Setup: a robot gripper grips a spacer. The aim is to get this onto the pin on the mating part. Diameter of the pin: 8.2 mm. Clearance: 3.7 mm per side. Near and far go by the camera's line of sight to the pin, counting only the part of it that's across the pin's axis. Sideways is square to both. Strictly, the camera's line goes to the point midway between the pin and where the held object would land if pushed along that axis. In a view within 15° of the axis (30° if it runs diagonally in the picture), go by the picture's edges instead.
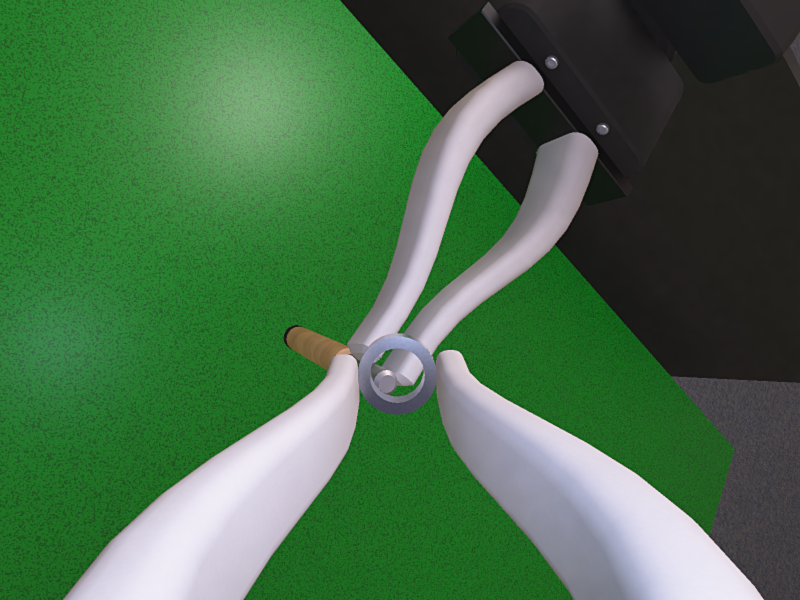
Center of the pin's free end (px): [387, 384]
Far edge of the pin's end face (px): [394, 387]
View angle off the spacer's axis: 11 degrees
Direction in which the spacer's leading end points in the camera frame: [-0.01, -0.07, 1.00]
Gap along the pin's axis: 6.8 mm
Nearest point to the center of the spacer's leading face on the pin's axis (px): [396, 388]
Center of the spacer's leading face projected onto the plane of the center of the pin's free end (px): [387, 366]
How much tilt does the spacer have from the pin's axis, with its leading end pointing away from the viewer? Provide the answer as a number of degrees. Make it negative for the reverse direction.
22
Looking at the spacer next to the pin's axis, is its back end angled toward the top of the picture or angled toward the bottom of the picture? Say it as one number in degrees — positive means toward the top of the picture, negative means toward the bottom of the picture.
-11
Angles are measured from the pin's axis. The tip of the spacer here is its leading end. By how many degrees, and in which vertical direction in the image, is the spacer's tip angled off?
11° up
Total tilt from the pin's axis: 24 degrees
